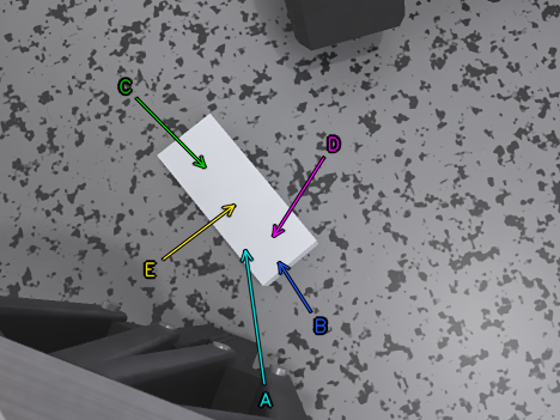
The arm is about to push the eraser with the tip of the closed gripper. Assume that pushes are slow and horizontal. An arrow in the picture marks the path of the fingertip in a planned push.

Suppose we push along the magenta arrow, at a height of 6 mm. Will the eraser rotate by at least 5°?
Yes.
